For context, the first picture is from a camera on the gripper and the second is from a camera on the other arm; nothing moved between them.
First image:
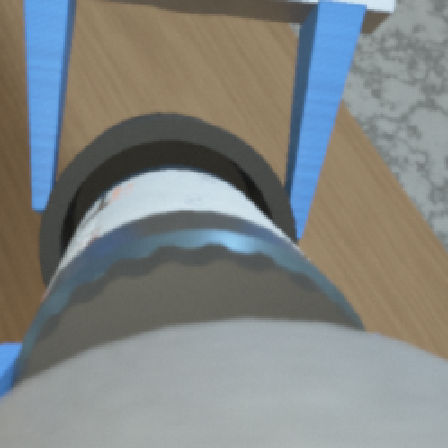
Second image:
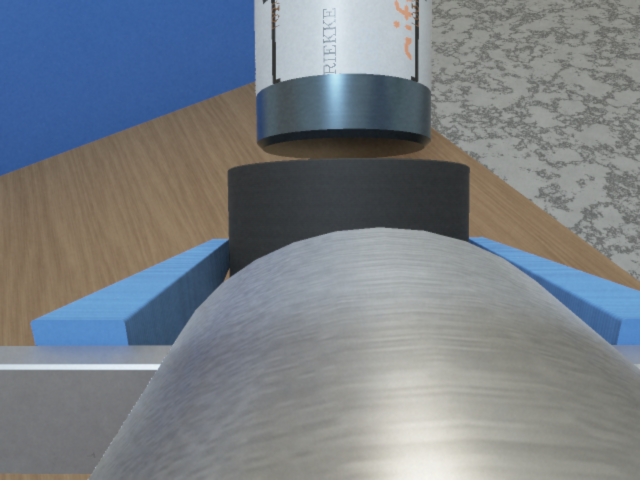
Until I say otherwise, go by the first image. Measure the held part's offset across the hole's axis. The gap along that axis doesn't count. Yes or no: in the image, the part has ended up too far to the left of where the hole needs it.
No
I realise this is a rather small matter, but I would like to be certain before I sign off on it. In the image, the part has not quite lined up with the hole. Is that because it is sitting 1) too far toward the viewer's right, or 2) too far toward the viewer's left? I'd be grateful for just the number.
1
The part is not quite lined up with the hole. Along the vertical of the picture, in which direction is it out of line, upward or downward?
Downward
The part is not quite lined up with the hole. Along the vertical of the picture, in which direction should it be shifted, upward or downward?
Upward
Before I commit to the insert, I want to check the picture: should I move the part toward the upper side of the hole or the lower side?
Move it toward the upper side in the picture.
